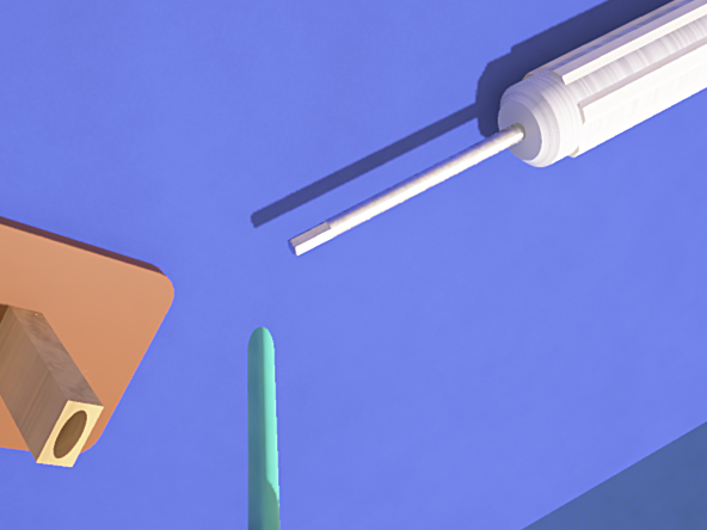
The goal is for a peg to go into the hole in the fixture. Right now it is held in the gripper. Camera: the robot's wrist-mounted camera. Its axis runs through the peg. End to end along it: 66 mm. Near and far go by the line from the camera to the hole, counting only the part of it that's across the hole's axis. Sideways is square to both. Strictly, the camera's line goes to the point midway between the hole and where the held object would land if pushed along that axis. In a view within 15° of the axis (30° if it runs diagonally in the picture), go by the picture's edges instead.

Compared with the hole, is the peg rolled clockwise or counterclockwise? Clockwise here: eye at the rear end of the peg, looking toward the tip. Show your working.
Across its tip, its midline runs from [247, 352] to [273, 352]
Matched to the hole, that would run from [249, 347] to [271, 358]
So it's rolled about 35° counterclockwise
Final answer: counterclockwise

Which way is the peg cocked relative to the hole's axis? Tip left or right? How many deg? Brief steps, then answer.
Tip at [260, 352]
30 mm back along its center line: [263, 514]
If it were straight, that would be at [376, 476]
The difference has a component of 113.0 px left
At about 7.78 px/mm, that's 113.0 / 7.78 = 14.5 mm
Its rear end leans asin(14.5 / 30) = 29° that way, so its tip points right
Final answer: 29° right

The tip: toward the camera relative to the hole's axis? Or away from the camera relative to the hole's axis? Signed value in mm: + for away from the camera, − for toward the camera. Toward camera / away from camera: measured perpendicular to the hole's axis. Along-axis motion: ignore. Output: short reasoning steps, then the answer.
Tip at [260, 352], hole at [70, 434]
Gap along the axis ≈ 30.9 mm
Pushed straight in, it lands at [172, 258]
Its miss has a component of 82.7 px toward the camera
Scale that way ≈ 4.19 px/mm
Offset = 82.7 / 4.19 = 19.7 mm
Final answer: -19.7
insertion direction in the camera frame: [-0.49, -0.55, 0.68]
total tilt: 30°
